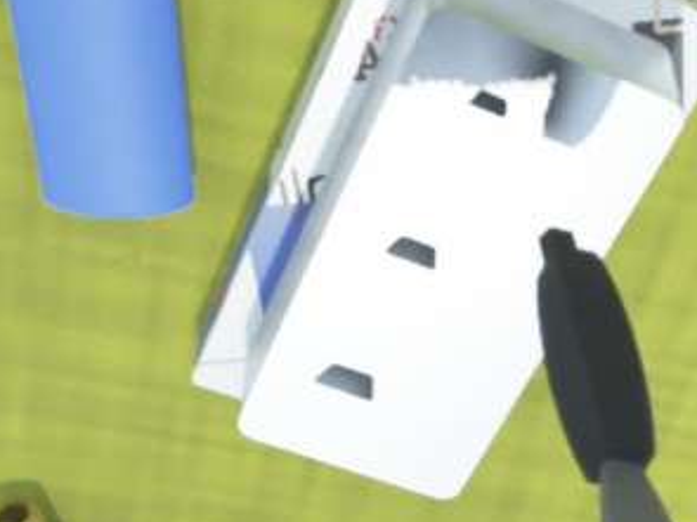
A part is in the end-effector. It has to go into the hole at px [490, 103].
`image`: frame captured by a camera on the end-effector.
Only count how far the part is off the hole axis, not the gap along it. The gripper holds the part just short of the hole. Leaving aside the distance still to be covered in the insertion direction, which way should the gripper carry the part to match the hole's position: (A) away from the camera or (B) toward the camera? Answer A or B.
B

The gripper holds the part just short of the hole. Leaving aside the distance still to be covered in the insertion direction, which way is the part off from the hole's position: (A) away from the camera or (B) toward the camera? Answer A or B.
A

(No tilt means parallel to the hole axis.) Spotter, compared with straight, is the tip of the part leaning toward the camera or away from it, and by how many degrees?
Toward the camera, 3.6°

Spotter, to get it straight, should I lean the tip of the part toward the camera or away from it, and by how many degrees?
Away from the camera, 3.6°

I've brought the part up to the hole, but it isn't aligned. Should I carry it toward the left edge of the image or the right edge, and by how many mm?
The left edge, 6.3 mm

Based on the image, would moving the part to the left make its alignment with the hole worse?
No

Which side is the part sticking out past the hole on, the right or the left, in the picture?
right

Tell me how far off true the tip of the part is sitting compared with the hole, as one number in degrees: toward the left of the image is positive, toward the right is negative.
5.7°

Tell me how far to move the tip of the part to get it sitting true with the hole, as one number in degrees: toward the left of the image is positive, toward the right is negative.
-5.7°
